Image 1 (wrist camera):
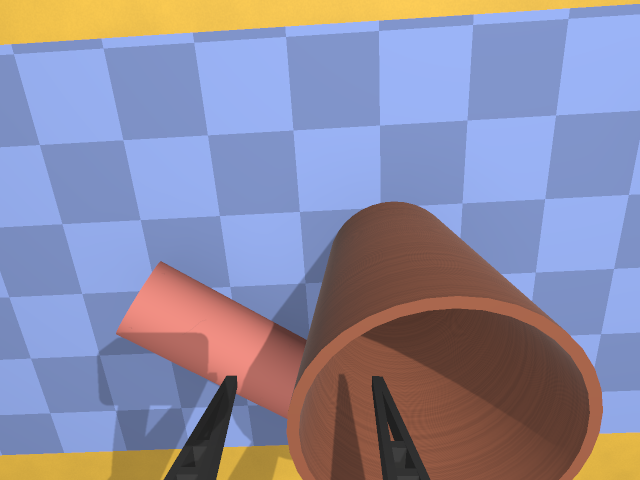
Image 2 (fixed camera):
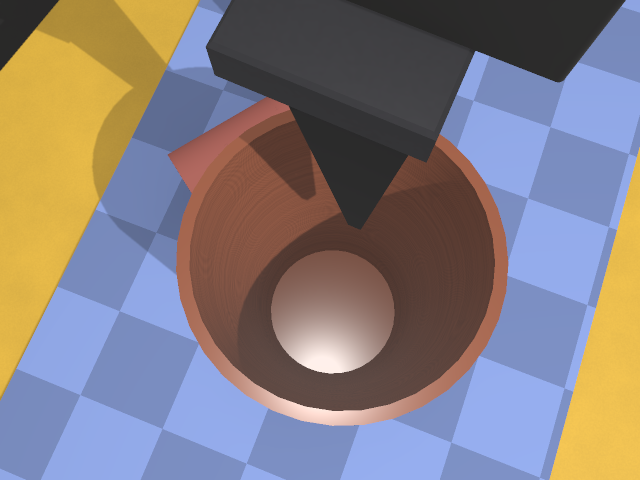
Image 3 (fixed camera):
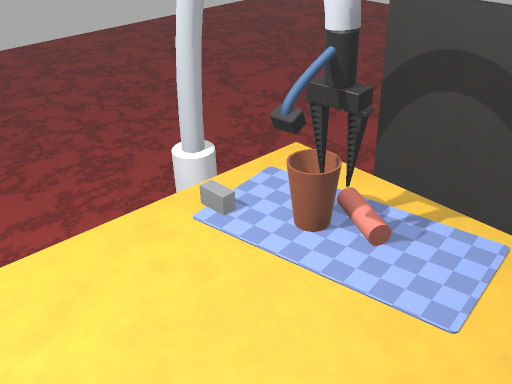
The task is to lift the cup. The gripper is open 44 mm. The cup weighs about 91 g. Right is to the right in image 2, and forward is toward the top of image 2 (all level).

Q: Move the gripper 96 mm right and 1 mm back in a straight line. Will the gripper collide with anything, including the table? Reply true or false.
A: true
